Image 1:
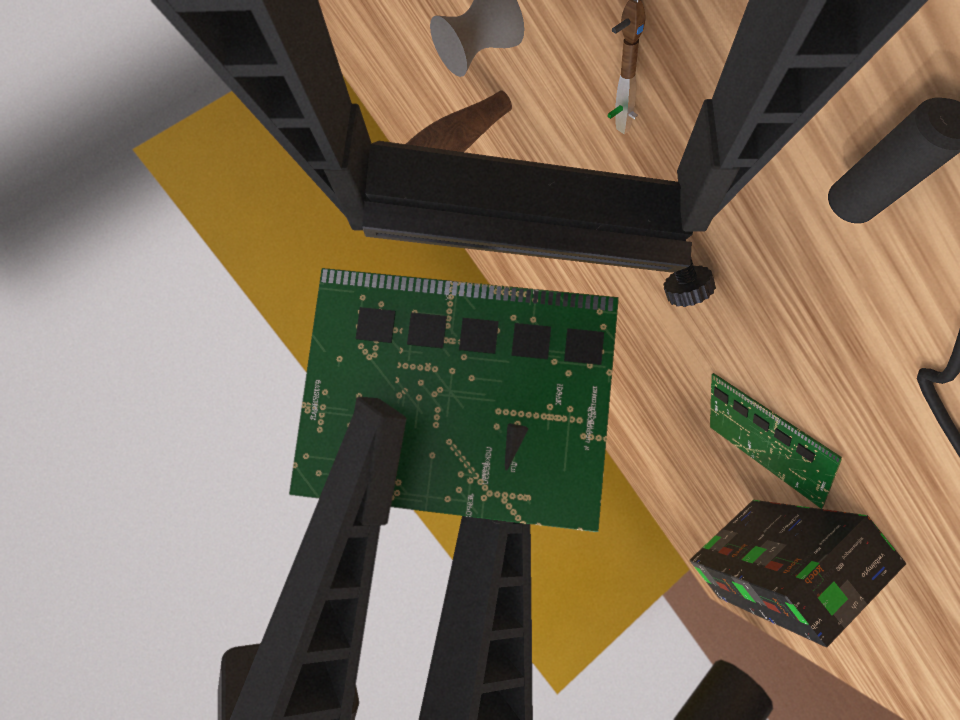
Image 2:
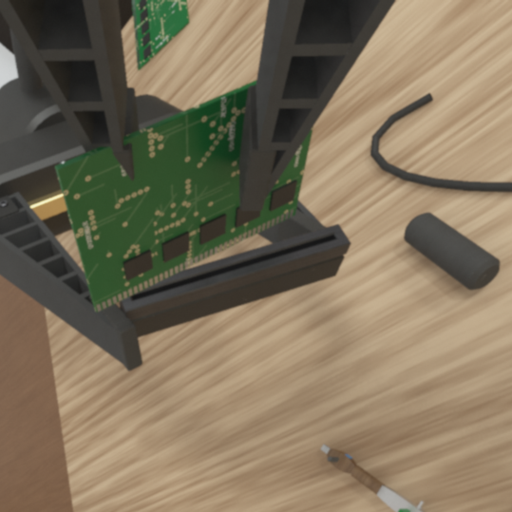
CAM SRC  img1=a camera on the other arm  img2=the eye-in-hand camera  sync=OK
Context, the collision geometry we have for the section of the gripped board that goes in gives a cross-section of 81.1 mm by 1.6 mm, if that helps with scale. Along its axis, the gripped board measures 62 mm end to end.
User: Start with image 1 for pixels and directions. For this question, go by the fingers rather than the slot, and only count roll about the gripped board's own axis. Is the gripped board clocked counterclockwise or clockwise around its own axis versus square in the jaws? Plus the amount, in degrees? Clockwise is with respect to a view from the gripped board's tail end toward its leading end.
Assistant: 32° counterclockwise
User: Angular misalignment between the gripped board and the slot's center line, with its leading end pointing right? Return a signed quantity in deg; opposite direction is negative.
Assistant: 1
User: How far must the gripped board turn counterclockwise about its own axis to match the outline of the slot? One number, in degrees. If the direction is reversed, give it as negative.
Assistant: -10
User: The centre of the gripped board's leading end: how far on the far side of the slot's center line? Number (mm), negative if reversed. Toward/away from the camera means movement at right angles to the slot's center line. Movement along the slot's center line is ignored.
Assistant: -2.1
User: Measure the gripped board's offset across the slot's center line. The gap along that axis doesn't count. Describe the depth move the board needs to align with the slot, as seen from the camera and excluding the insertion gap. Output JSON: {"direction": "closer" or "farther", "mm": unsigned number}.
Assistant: {"direction": "farther", "mm": 2.1}
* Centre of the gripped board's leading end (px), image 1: (468, 282)
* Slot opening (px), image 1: (527, 252)
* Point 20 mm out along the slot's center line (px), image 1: (521, 324)
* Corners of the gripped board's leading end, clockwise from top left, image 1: (328, 268), (611, 296), (610, 297), (329, 269)
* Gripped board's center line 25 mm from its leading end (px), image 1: (457, 373)
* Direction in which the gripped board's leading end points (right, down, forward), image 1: [0.11, -0.99, 0.11]
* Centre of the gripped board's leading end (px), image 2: (198, 260)
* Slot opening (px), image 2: (236, 265)
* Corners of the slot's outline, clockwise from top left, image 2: (134, 293), (331, 234), (334, 238), (136, 298)
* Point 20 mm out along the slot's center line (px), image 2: (243, 230)
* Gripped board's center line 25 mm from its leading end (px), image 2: (198, 209)
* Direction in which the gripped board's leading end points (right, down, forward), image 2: [0.08, 0.52, 0.85]
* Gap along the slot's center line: 10.3 mm
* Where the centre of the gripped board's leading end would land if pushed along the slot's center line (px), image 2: (197, 277)
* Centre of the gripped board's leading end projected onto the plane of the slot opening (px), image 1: (471, 245)
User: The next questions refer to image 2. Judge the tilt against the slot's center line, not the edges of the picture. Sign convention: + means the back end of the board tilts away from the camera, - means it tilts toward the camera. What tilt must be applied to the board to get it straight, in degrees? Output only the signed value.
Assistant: -3
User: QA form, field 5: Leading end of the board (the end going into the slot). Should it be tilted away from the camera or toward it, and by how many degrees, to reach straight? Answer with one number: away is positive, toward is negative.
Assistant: 3°
